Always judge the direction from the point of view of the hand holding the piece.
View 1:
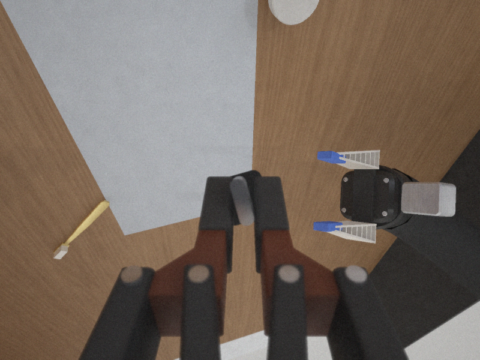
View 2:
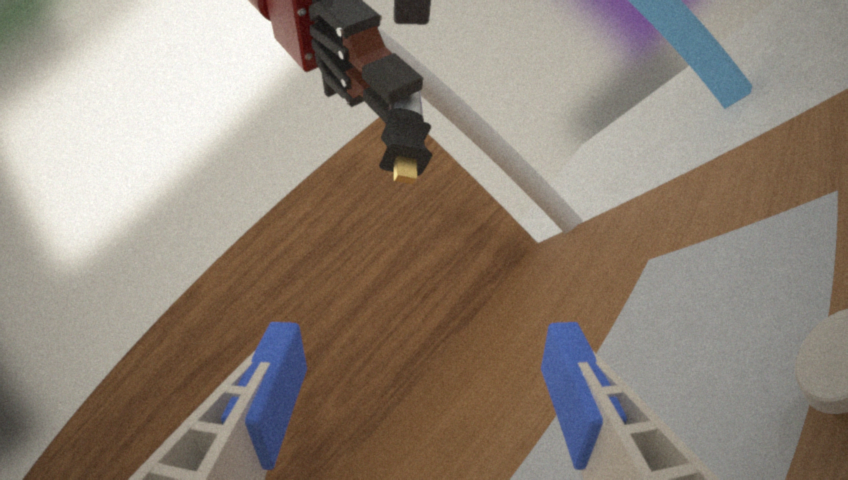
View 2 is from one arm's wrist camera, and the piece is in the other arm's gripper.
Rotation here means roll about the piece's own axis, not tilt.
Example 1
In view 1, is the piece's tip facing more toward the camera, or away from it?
Away
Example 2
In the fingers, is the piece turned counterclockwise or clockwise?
Counterclockwise
